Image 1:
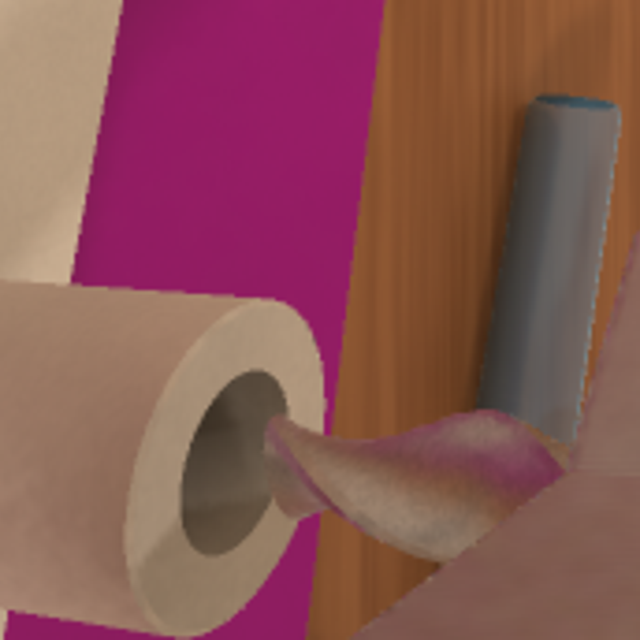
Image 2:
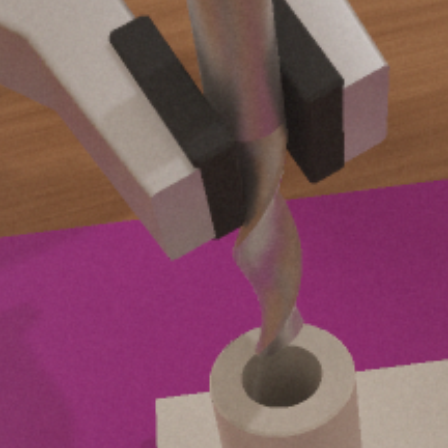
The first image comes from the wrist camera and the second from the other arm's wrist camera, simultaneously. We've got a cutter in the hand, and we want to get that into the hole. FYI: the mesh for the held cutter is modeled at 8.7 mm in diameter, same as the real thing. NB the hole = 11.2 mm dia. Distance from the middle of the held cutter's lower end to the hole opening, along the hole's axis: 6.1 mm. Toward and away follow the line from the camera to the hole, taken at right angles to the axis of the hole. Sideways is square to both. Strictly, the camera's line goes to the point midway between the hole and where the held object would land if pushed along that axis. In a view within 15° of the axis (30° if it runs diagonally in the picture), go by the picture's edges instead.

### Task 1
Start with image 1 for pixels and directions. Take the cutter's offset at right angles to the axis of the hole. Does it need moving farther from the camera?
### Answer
Yes.
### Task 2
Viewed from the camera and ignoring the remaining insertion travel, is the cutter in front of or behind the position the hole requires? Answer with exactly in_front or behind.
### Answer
in_front
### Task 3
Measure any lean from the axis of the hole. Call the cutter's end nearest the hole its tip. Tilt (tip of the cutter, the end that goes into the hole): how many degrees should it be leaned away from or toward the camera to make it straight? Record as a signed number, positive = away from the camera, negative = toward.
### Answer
2°
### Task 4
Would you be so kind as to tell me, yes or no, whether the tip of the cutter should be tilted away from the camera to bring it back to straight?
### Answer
Yes
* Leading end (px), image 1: (287, 467)
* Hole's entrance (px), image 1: (236, 460)
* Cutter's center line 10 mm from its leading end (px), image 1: (408, 479)
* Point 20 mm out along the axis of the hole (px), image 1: (468, 487)
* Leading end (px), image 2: (279, 336)
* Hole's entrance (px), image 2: (281, 375)
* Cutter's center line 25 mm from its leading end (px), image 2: (260, 207)
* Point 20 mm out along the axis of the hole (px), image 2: (266, 275)
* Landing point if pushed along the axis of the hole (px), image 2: (283, 364)
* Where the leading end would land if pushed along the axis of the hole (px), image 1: (219, 459)
